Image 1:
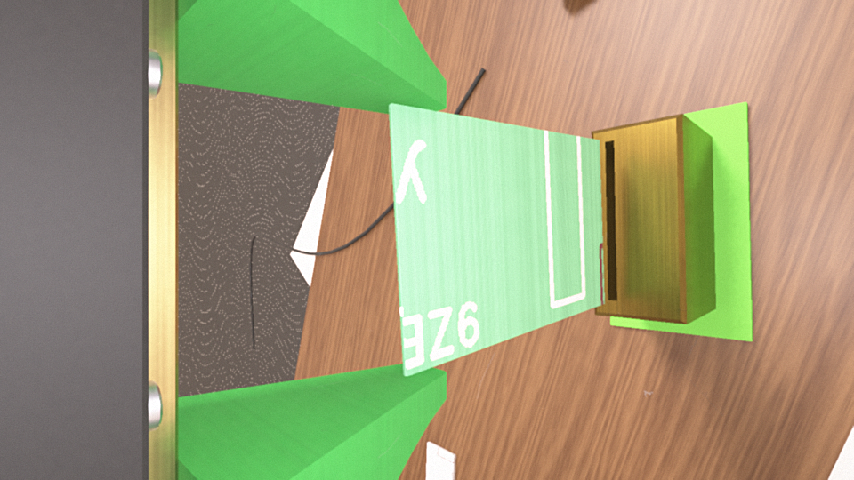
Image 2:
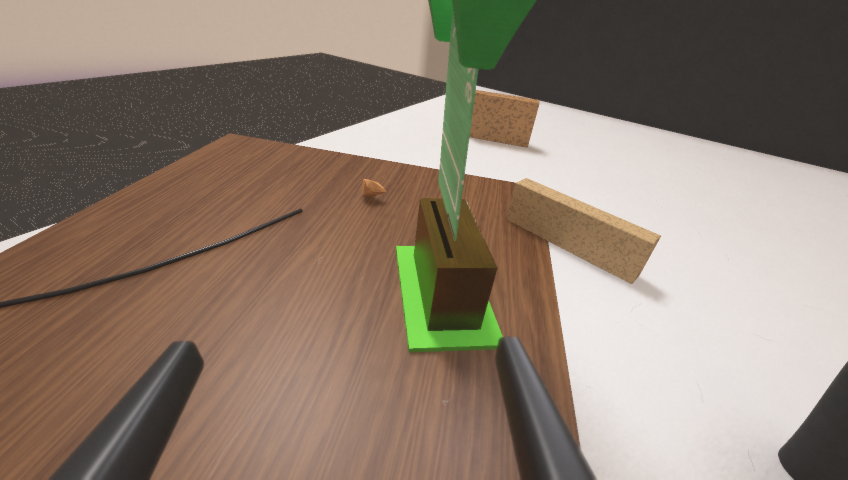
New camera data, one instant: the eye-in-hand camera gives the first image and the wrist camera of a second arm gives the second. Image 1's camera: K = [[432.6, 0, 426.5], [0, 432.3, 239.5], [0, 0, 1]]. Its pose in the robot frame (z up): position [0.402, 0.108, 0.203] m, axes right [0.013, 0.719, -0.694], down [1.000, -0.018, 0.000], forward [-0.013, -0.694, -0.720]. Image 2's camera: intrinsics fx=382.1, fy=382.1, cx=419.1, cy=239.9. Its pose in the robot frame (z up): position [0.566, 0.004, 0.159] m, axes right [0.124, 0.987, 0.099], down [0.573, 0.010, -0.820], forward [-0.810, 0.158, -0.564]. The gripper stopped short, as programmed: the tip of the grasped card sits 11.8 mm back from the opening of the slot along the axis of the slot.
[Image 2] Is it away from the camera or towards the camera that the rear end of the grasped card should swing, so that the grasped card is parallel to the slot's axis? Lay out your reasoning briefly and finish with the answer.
Leading end at [446, 208]
50 mm back along its center line: [455, 115]
If it were straight, that would be at [461, 113]
The difference has a component of 2.7 px towards the camera
At about 0.63 px/mm, that's 2.7 / 0.63 = 4.3 mm
Its rear end leans asin(4.3 / 50) = 5° that way, so its leading end points away from the camera
Answer: Away

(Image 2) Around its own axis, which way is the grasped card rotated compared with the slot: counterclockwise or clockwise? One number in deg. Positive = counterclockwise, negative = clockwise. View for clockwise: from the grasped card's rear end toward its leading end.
-1

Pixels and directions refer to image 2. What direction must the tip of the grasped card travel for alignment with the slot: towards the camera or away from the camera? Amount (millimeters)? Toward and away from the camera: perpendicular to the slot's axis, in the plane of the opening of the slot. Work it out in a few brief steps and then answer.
Image 2: leading end at [446, 208], slot at [440, 226]
Image 1: leading end at [601, 222], slot at [611, 220]
Let g be the gap along the axis, d the offset away from image 2's camera, and s the offset to the right in image 2
s ≈ 1.5 mm
In image 2 it looks 9.6 mm out along the axis: 0.85 g + 0.53 d = 9.6
In image 1 it looks 1.0 mm across the axis (down is positive): -0.99 d + 0.12 s = 1.0
Solving: g = 11.8 mm, d = -0.8 mm
Answer: Away, 0.8 mm

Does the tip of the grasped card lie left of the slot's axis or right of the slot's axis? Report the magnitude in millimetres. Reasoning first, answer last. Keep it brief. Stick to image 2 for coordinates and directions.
Leading end at [446, 208], slot at [440, 226]
Gap along the axis ≈ 11.8 mm
Pushed straight in, it lands at [443, 227]
Its miss has a component of 2.7 px right
Scale that way ≈ 1.84 px/mm
Offset = 2.7 / 1.84 = 1.5 mm
Answer: Right, 1.5 mm

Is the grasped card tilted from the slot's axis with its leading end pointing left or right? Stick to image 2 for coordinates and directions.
Right

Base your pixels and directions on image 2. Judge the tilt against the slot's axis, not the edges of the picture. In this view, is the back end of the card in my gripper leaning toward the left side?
Yes
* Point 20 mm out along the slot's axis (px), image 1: [586, 218]
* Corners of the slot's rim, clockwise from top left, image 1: [605, 141], [614, 140], [617, 301], [607, 300]
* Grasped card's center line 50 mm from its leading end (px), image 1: [508, 231]
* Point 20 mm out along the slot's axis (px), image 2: [445, 193]
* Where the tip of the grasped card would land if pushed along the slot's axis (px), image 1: [614, 223]

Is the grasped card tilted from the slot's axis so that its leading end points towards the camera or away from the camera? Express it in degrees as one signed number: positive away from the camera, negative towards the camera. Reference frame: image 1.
-3

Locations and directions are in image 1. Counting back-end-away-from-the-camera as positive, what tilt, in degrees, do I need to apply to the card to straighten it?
-3 degrees
